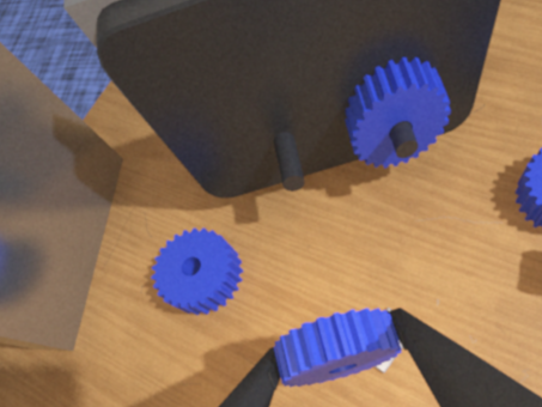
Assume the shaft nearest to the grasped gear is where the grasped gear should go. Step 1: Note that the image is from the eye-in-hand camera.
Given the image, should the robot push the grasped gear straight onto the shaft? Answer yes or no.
No. Tilt the grasped gear's back end 2.7° left, pivoting on its leading end. Shift the grasped gear 1.9 mm left and 5.7 mm away from the camera. Then push it straight on.
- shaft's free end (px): (293, 183)
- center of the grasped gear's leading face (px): (332, 333)
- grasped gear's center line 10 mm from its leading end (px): (340, 360)
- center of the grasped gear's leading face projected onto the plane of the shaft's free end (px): (296, 173)
